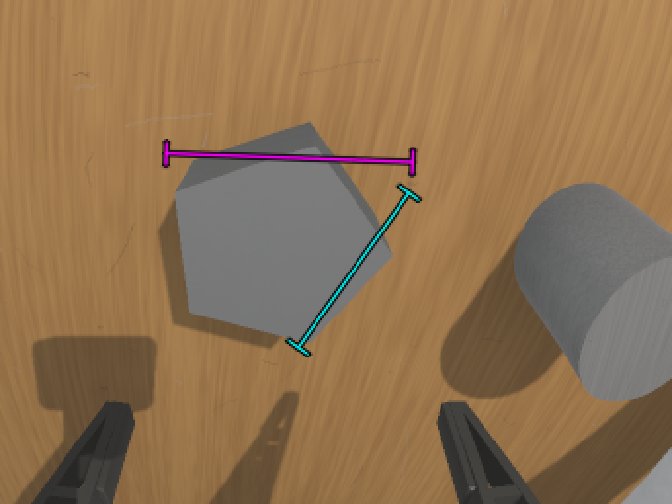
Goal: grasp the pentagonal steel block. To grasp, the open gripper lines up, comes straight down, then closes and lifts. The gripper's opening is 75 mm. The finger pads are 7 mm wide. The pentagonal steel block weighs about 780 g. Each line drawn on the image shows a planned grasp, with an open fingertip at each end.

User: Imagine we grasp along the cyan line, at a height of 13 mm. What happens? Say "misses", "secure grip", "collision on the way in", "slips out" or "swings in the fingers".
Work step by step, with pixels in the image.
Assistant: Open fingertips: (298, 347) and (409, 193)
Way in: clear.
The fingers overlap it by 19 mm from their tips.
They meet a corner or a slope.
That's too steep for friction to hold.
Answer: slips out
